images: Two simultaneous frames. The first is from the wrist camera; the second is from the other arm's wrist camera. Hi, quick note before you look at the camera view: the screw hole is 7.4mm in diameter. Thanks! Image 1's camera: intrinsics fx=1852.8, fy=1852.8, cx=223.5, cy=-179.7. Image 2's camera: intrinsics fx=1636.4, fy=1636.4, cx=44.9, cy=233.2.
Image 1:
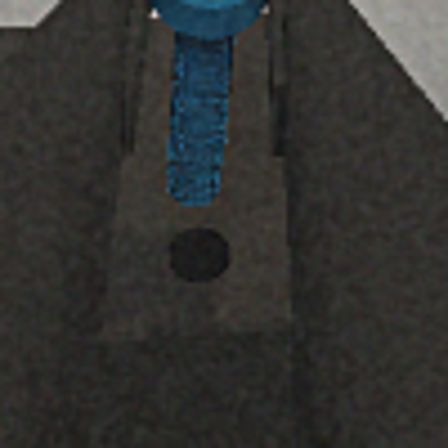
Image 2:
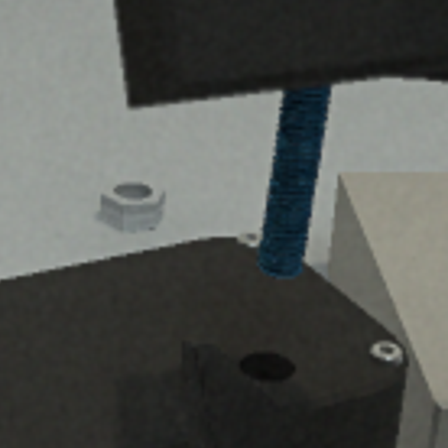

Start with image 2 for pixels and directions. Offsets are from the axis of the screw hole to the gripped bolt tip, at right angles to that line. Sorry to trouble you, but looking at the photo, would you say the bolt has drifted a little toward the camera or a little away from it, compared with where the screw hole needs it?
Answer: toward
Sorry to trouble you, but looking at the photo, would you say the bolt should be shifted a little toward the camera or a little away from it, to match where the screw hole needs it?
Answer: away
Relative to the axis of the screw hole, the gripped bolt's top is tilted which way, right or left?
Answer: right
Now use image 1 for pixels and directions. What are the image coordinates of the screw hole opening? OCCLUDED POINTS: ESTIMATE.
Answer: (199, 254)
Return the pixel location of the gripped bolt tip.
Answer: (193, 184)
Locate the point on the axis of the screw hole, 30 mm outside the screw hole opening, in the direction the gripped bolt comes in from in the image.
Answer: (197, 92)
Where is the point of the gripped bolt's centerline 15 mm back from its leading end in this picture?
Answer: (199, 101)
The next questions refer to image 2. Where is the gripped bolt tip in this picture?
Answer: (279, 267)
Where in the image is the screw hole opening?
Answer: (267, 366)
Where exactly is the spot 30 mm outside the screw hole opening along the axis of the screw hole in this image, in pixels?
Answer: (286, 161)
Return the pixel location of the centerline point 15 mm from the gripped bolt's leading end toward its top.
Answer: (296, 161)
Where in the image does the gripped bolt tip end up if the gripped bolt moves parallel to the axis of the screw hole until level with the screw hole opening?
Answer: (269, 373)
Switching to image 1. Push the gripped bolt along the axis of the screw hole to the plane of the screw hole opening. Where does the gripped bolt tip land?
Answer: (194, 266)
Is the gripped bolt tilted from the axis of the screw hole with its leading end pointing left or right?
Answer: left
